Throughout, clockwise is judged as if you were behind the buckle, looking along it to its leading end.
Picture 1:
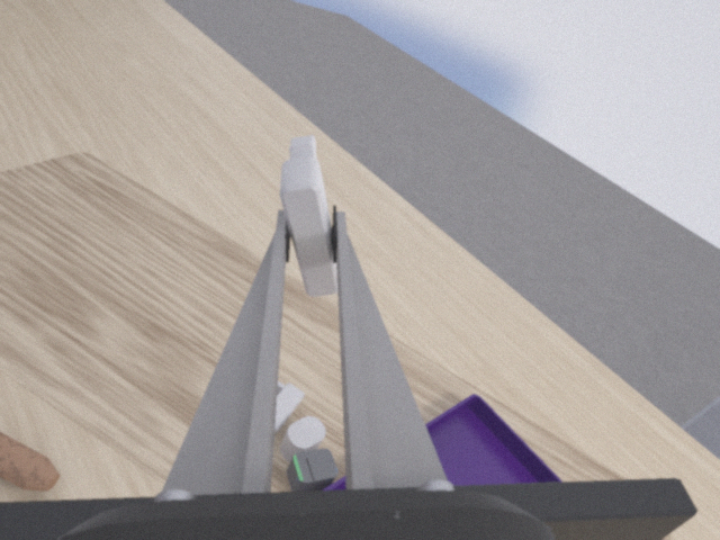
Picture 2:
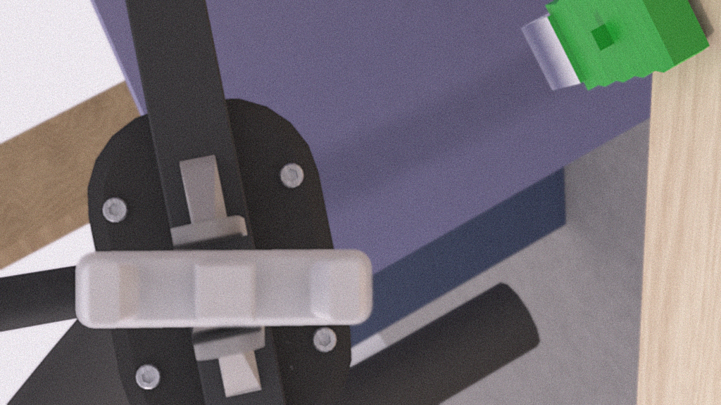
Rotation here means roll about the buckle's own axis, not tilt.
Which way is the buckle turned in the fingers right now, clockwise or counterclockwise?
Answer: counterclockwise

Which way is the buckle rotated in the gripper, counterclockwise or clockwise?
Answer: counterclockwise
